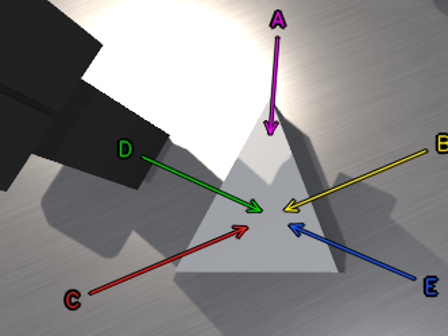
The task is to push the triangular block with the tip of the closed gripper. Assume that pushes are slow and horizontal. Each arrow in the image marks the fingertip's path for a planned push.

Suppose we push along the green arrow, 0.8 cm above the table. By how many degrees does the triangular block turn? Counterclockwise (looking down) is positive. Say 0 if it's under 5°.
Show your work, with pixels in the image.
The push goes from (142, 156) to (259, 210).
In the image, it goes mostly right.
The center of mass is at (269, 214).
The push's line passes through the center of mass.
Pushing right, through the center of mass, slides it with almost no turn.
Answer: 0
